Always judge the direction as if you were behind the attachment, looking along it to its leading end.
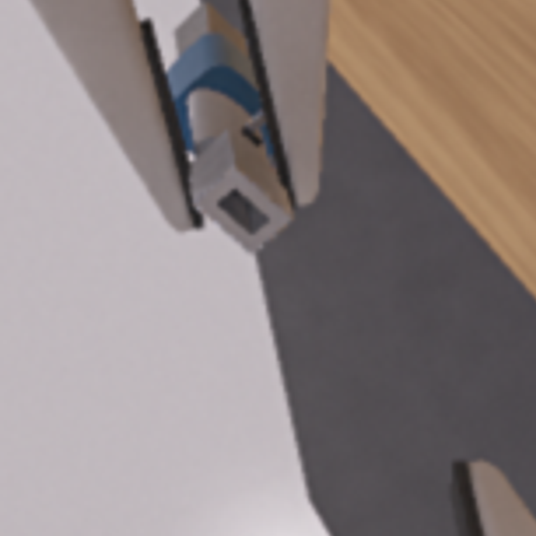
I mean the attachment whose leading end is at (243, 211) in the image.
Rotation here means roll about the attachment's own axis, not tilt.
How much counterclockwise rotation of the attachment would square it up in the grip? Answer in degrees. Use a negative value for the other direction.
31
